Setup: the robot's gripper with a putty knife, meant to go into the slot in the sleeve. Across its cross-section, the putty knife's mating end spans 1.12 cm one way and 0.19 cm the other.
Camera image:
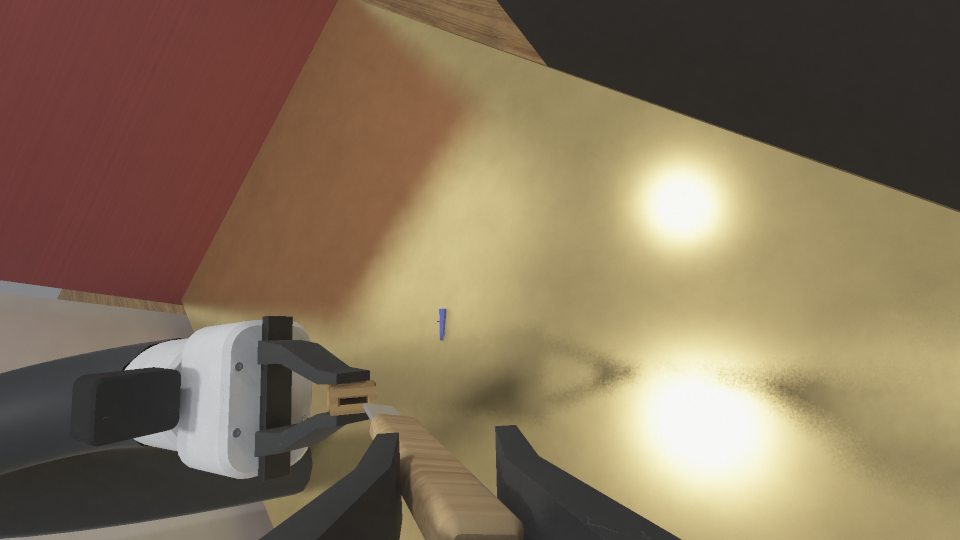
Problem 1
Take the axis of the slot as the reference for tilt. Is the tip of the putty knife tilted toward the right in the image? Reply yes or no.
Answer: no

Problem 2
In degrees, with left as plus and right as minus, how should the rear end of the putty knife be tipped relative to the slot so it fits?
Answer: +4°

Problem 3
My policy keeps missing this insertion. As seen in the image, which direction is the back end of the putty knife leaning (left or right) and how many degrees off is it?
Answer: Right, 4 degrees

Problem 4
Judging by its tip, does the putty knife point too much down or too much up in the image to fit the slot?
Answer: up

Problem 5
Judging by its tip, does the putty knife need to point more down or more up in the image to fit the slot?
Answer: down

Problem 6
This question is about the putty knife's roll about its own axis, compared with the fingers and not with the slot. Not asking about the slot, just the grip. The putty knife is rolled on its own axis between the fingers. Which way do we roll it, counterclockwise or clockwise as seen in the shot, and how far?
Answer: Counterclockwise, 13°

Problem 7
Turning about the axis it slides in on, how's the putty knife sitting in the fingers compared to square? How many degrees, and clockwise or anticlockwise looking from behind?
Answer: 13 degrees clockwise

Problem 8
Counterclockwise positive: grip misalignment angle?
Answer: -13°

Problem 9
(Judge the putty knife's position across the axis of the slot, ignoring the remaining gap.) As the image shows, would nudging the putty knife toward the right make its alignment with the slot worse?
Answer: Yes

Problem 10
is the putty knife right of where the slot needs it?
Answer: yes

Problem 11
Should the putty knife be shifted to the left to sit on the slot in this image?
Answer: Yes

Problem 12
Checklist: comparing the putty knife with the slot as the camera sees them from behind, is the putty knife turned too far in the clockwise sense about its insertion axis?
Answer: Yes

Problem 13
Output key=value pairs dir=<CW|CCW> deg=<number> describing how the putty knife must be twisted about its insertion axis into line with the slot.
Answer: dir=CCW deg=12
